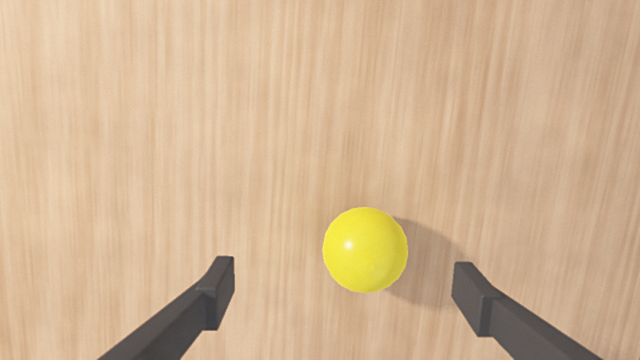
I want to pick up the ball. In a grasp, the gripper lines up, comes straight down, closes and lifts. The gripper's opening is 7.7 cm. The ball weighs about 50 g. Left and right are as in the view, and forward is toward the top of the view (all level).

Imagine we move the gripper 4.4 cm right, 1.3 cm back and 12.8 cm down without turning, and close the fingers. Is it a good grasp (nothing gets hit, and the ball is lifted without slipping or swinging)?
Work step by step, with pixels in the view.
Open fingertips: [340, 209] and [455, 211]
Their height above the table: 1.3 cm
Way in: a finger hits the ball at [342, 232].
Answer: No
